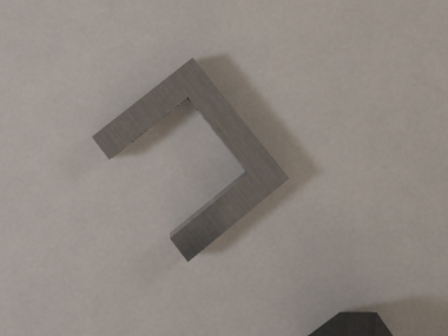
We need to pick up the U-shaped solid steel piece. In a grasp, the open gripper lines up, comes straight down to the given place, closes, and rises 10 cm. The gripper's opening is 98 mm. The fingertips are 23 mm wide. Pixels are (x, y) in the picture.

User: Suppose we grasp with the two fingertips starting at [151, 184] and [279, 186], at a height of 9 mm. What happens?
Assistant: A finger hits the U-shaped solid steel piece on the way in.
